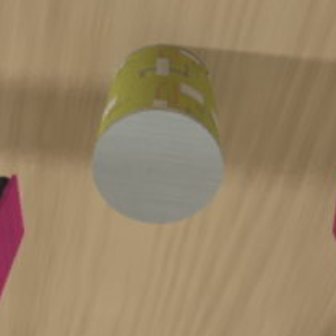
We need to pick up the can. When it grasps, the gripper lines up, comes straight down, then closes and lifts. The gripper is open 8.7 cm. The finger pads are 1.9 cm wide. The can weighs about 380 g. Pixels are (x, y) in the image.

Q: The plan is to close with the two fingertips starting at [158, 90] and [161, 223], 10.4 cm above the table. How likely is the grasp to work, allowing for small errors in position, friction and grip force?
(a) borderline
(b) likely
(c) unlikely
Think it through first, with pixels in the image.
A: Way in: clear.
The fingers overlap it by 0.6 cm from their tips.
Width at the pads: 7.3 cm
Once gripped, the pads press on it head-on.
Weight: about 380 g
Center of mass: [160, 126], 0.2 cm horizontally from the middle of where it's gripped
The pads can hold that.
Answer: b
